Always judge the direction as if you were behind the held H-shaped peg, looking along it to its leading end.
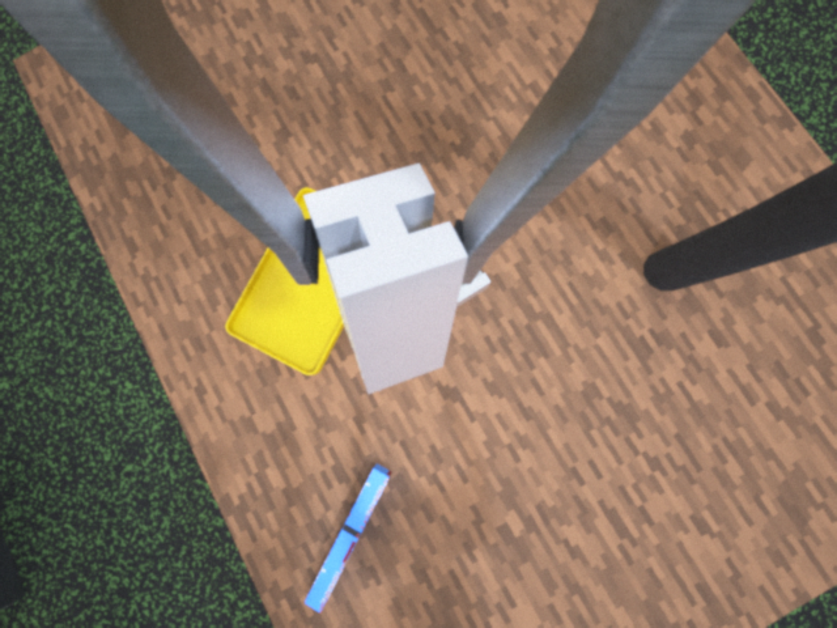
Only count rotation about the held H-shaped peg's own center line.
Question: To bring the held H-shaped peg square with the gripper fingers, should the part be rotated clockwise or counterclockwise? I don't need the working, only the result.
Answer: Clockwise
